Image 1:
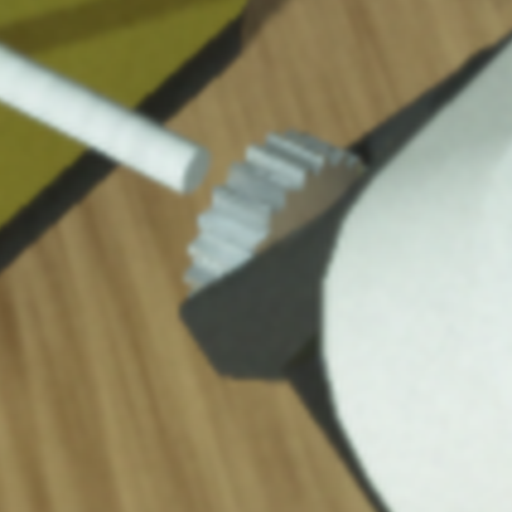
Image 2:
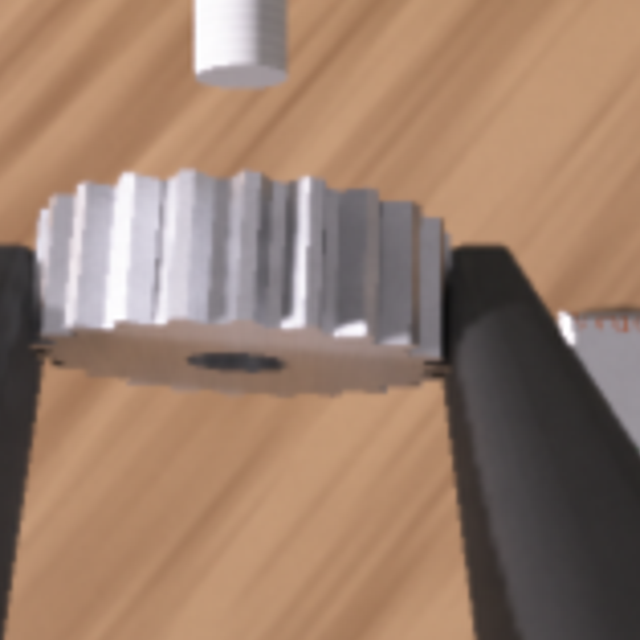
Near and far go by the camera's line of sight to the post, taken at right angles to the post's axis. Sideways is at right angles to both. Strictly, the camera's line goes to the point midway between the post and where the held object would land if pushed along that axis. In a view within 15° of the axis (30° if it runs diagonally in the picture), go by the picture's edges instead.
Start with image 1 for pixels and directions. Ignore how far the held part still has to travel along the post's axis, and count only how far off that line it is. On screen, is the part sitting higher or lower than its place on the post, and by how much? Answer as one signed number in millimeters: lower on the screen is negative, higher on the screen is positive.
-2.8 mm
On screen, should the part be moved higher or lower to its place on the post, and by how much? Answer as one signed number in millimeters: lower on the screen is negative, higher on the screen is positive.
+2.8 mm
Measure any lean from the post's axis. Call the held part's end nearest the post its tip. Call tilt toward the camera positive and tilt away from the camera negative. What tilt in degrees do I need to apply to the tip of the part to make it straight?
+6°
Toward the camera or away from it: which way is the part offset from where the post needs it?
Away
